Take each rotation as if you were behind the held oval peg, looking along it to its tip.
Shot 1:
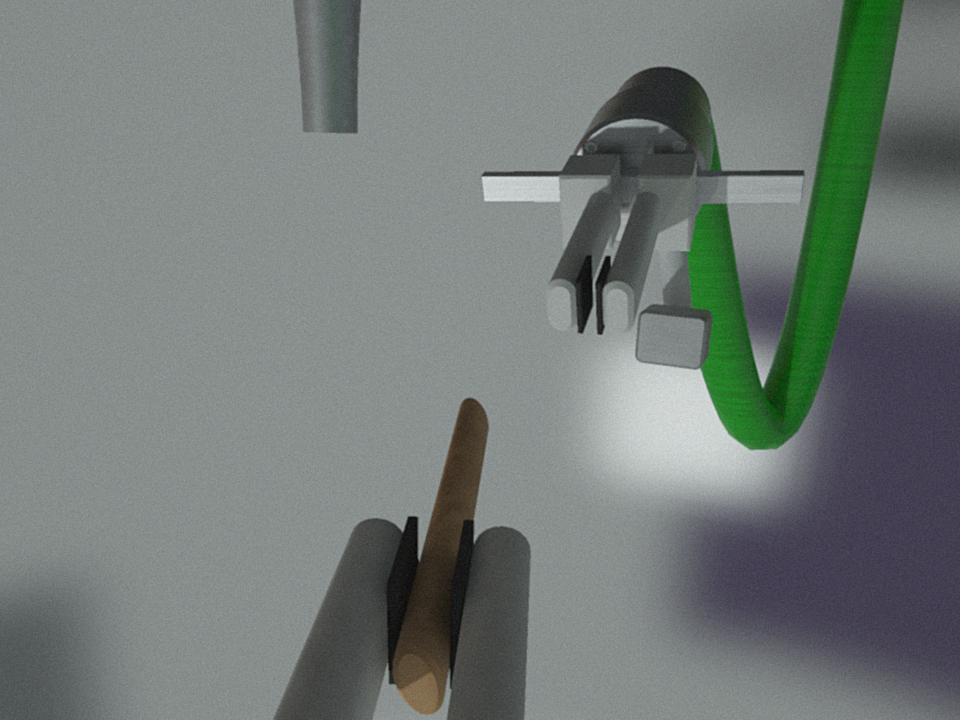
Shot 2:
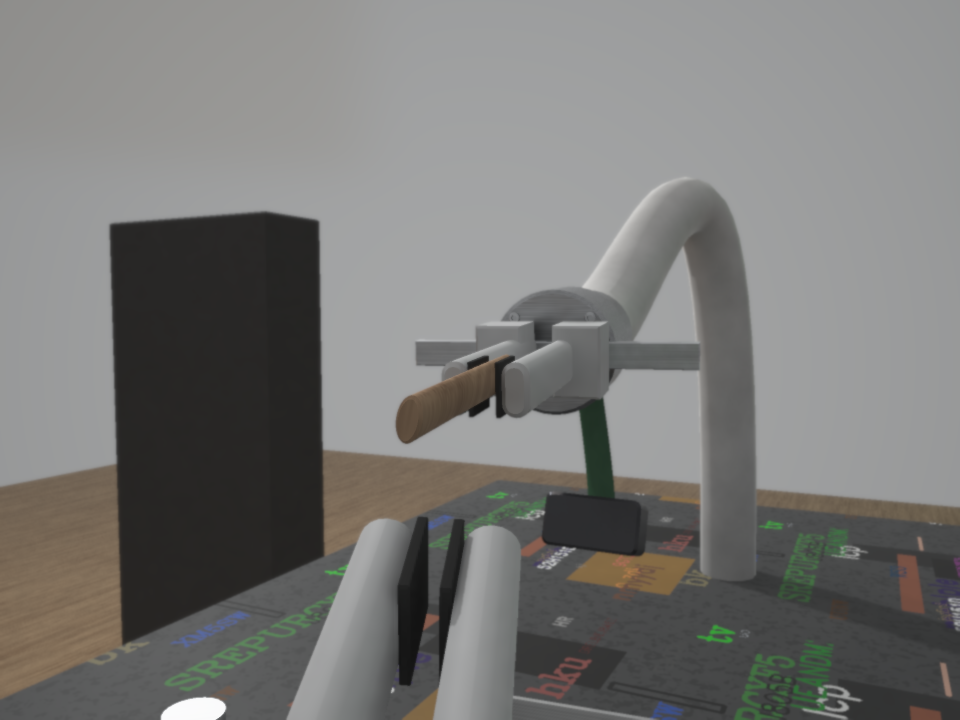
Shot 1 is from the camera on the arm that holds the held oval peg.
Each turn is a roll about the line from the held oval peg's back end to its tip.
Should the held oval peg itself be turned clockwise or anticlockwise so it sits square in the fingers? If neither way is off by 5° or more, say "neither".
clockwise

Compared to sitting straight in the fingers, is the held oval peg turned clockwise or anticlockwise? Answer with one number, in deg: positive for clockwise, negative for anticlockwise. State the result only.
-13.4

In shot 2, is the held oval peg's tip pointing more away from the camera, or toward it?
toward
